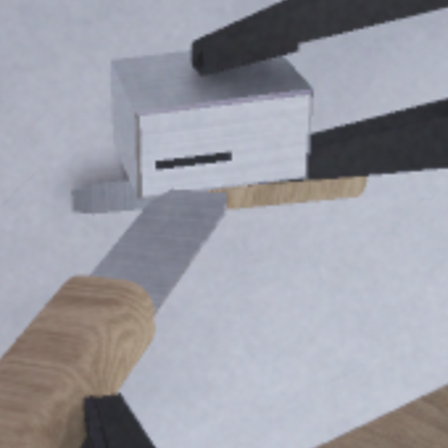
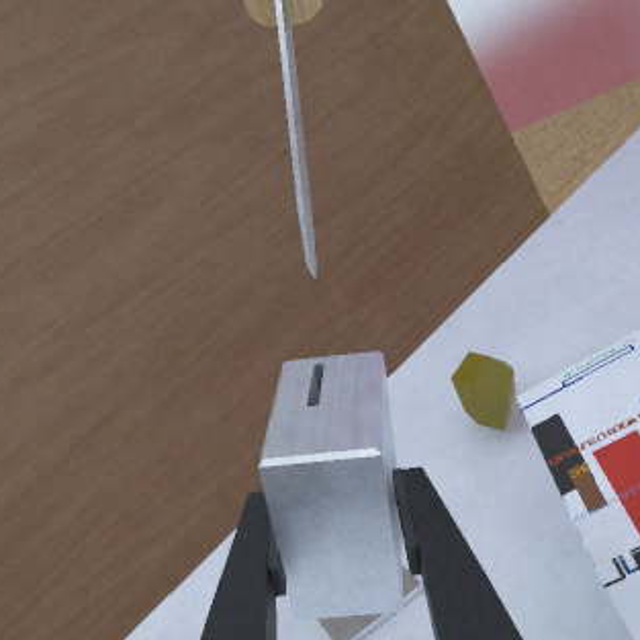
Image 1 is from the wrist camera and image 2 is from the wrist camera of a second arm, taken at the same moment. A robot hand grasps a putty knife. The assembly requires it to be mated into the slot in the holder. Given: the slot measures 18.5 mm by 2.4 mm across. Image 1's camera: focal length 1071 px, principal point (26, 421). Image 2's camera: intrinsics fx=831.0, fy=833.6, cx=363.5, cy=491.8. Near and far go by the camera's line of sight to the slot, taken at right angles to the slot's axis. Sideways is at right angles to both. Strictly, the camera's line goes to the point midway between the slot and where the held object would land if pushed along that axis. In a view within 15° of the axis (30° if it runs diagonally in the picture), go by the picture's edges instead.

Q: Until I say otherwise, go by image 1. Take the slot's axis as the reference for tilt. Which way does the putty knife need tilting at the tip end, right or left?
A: Left

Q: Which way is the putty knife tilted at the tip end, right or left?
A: Right

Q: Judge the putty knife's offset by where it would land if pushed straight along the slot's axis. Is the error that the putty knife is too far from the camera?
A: No

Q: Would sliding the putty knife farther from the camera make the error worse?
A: No

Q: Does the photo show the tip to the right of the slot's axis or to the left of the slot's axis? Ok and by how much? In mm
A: 2.4 mm left

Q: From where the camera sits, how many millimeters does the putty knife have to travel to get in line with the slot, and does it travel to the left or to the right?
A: 2.4 mm, to the right

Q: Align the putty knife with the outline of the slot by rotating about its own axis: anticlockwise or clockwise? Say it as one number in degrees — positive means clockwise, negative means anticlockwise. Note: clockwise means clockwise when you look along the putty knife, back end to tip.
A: 3
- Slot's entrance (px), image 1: (193, 160)
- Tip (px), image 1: (198, 192)
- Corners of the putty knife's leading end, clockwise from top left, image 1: (171, 188), (226, 193), (227, 195), (171, 191)
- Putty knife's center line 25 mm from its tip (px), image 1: (158, 245)
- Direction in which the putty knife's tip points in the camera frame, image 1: [0.44, -0.58, 0.69]
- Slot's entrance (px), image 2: (316, 384)
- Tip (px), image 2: (311, 270)
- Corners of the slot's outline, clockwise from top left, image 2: (313, 364), (324, 363), (318, 405), (306, 406)
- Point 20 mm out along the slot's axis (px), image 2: (299, 290)
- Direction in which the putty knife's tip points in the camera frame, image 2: [0.11, 0.99, 0.04]
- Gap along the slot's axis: 22.1 mm
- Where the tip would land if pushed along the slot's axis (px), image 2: (328, 374)
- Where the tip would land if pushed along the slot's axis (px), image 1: (178, 153)

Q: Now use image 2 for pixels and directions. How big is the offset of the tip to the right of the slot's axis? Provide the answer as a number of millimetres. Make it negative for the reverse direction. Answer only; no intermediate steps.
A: 3.0

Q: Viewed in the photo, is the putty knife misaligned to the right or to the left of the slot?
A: Right
